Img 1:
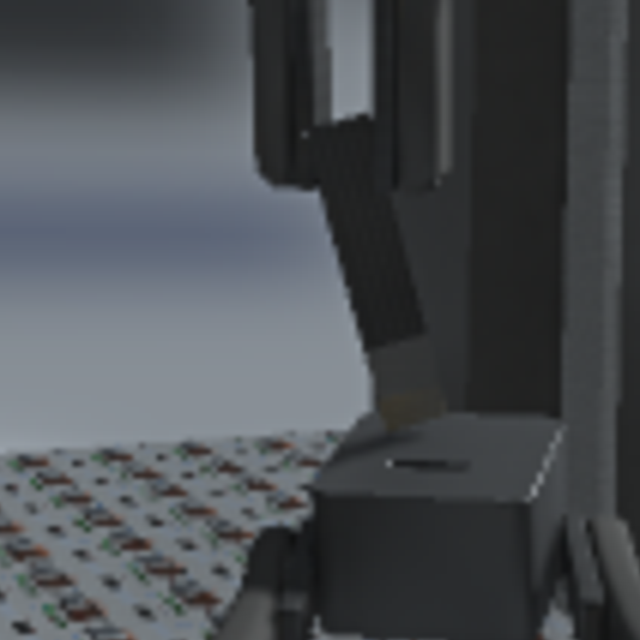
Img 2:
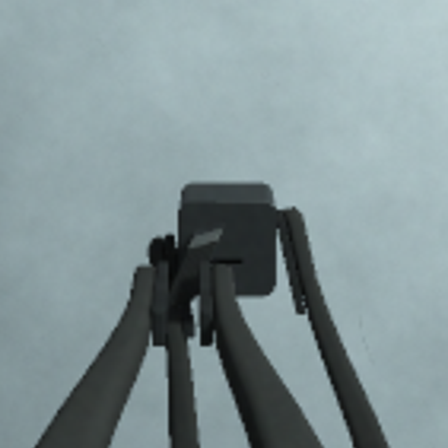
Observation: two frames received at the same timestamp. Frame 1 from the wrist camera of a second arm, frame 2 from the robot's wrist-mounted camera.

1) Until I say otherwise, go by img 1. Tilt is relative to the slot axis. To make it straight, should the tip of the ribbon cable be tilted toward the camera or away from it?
The tip should be tilted 4° toward the camera.
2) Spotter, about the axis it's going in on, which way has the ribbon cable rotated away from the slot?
Counterclockwise
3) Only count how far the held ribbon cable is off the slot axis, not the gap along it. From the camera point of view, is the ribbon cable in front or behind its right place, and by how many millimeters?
Behind, 10.2 mm
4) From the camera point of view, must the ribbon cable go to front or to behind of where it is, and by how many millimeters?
To front, 10.2 mm
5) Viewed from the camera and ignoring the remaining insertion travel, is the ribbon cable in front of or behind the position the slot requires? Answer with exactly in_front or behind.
behind
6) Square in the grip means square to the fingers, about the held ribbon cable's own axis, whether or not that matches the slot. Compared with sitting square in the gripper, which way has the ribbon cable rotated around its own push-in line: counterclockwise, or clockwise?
It has rotated counterclockwise, by 23 degrees.
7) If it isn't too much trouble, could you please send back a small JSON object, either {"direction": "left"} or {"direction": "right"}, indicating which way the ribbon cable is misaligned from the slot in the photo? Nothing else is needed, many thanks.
{"direction": "left"}
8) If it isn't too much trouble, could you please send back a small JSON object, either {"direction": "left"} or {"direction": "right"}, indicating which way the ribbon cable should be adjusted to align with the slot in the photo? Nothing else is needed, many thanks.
{"direction": "right"}
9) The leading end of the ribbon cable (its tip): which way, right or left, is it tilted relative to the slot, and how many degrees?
Right, 11°
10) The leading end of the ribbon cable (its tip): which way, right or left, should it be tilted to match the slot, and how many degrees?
Left, 11°
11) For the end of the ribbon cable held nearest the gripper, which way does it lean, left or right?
left
